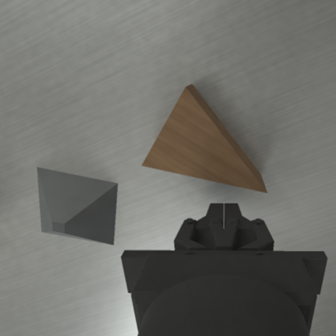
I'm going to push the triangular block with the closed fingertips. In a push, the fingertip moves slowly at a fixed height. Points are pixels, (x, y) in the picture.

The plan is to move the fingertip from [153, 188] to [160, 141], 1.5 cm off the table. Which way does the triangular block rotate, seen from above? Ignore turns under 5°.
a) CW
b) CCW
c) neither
a
